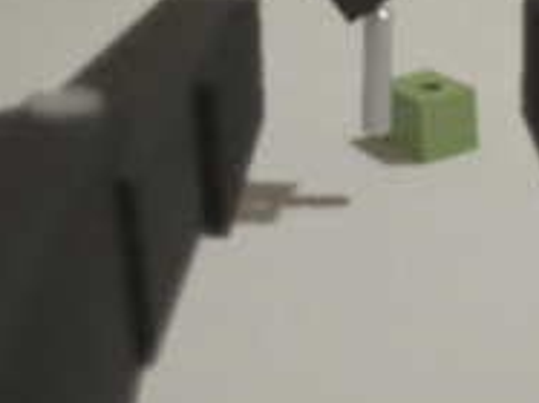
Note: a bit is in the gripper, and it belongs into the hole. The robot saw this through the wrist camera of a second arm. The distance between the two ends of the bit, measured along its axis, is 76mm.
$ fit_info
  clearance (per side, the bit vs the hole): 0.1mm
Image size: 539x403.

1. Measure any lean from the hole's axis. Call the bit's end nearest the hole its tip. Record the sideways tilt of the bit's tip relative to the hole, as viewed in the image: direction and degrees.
Left, 5.0°

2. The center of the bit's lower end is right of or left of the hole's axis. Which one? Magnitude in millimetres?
16.4 mm left

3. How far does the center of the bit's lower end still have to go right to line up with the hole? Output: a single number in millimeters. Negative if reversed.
16.4

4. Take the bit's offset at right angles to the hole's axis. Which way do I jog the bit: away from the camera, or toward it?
away

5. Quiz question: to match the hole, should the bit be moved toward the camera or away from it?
Away from it

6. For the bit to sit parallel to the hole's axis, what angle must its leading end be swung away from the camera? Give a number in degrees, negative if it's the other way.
-1.2

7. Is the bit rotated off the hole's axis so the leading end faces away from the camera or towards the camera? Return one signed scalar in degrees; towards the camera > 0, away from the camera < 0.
-1.2
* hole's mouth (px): (430, 86)
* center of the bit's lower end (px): (375, 131)
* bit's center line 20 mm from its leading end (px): (377, 61)
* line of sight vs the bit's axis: 68.0°

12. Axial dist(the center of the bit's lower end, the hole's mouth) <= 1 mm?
yes
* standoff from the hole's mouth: 0.4 mm
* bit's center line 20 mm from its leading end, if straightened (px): (370, 61)
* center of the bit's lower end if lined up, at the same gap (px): (430, 85)
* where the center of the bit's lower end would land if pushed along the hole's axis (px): (375, 133)
